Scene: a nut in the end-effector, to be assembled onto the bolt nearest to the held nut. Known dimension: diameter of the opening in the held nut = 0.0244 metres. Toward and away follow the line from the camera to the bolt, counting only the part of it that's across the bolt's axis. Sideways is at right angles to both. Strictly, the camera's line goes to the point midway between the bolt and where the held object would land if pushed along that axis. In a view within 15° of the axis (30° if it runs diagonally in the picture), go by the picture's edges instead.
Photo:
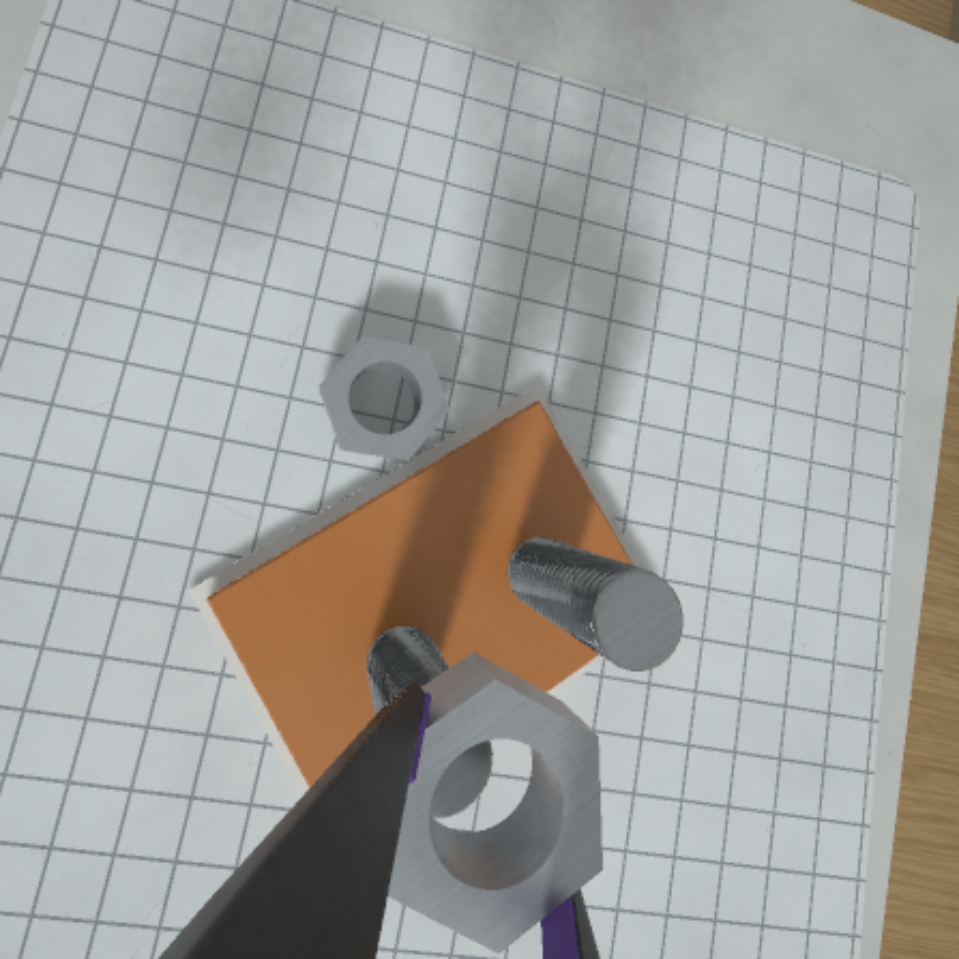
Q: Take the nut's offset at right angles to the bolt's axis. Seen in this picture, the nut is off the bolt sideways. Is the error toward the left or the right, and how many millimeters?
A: Toward the right, 6 mm
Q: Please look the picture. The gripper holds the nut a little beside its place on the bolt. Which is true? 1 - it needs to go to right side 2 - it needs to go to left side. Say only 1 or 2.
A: 2
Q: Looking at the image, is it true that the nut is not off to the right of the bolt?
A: No
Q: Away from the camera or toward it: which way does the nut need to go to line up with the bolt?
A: away
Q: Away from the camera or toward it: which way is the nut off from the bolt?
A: toward
